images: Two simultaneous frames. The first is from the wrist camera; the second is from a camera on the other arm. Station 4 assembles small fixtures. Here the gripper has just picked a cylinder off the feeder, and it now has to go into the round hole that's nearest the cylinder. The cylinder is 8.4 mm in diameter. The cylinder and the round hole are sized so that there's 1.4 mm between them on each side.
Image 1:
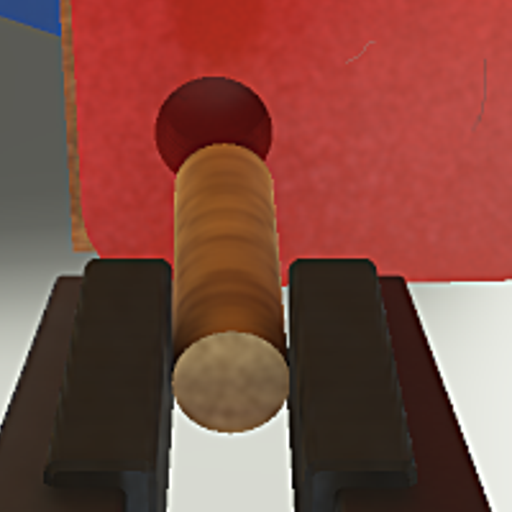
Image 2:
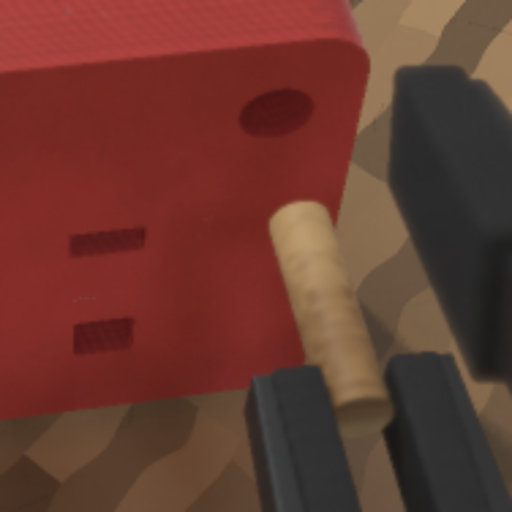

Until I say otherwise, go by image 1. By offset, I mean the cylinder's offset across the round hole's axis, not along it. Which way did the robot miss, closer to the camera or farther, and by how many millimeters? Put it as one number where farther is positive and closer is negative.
-1.0 mm
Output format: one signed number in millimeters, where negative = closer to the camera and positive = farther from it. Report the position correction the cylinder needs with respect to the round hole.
1.0
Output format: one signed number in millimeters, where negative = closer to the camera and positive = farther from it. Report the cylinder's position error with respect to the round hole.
-1.0
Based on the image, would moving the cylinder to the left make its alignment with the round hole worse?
No
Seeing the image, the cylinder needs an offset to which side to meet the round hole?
The left
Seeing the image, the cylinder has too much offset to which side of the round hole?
The right
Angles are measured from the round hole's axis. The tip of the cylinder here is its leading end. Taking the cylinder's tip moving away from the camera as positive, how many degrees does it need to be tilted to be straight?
6.3°
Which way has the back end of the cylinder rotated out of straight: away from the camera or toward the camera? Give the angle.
Away from the camera, 6.3°
